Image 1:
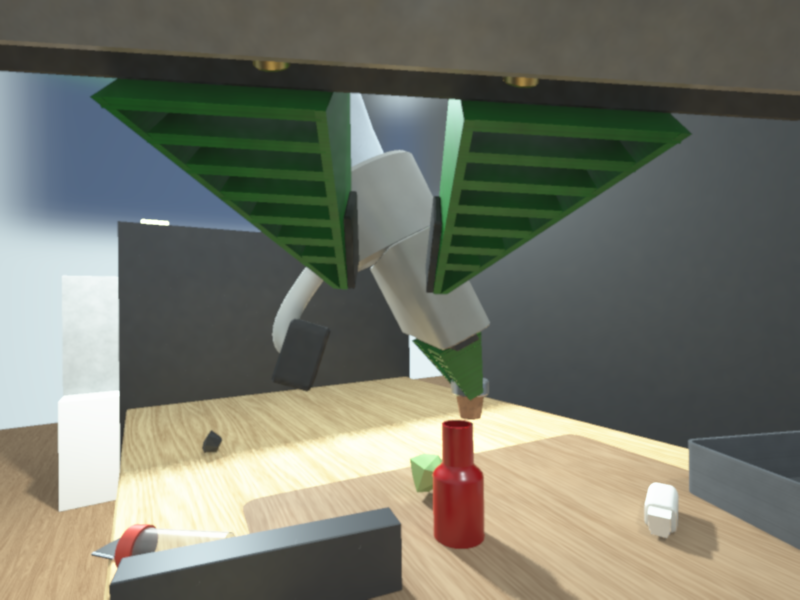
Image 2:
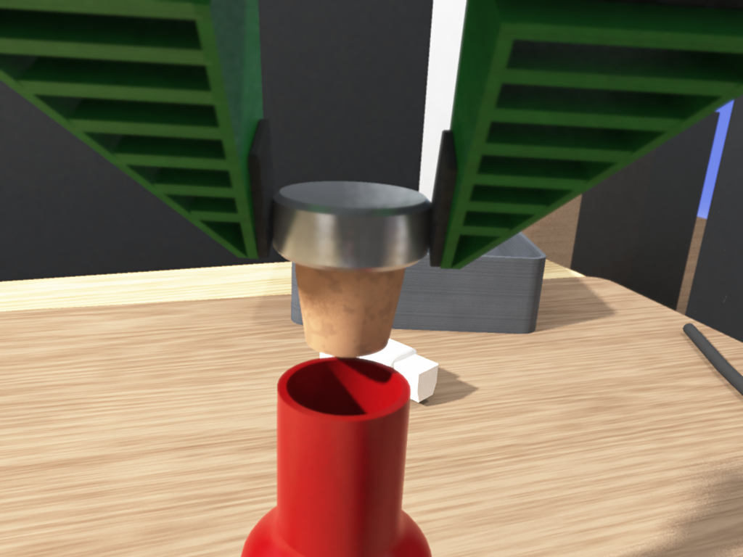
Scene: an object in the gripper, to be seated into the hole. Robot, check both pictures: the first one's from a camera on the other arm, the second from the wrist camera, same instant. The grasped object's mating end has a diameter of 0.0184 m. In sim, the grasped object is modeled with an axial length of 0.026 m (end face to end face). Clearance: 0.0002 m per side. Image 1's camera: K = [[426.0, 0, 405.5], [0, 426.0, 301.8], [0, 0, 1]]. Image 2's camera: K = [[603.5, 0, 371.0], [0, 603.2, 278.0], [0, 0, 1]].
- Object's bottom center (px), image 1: [470, 417]
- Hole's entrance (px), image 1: [457, 423]
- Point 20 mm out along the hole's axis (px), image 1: [457, 394]
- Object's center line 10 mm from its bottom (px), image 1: [470, 402]
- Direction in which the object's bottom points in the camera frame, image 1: [0.01, 1.00, -0.01]
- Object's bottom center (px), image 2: [347, 339]
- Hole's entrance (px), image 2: [344, 385]
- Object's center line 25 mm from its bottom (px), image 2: [353, 198]
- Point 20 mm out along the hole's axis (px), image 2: [349, 268]
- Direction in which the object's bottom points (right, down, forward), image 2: [-0.05, 0.95, 0.31]
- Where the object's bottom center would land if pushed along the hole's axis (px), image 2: [346, 360]
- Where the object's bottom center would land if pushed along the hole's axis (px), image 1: [470, 422]
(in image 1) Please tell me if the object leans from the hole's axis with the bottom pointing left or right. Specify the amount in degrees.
0°
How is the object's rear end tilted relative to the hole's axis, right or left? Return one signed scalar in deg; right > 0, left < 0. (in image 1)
0
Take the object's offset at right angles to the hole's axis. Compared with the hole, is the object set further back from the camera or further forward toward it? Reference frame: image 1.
Further back
